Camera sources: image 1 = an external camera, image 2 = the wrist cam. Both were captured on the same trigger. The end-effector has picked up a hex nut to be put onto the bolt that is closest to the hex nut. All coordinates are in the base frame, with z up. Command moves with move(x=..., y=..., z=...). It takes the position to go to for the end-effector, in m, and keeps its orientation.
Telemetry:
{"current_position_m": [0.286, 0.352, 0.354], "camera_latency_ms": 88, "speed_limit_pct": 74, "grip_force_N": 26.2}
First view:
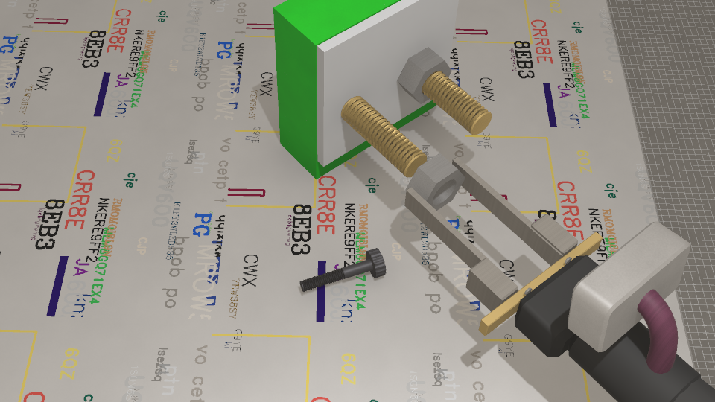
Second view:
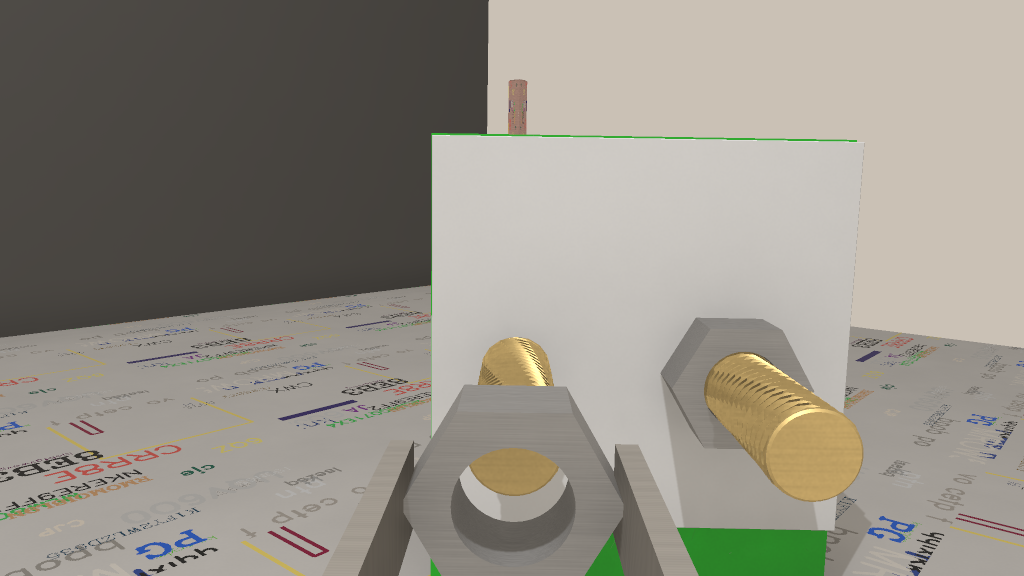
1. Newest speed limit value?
74%
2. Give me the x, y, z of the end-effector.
[0.286, 0.352, 0.354]
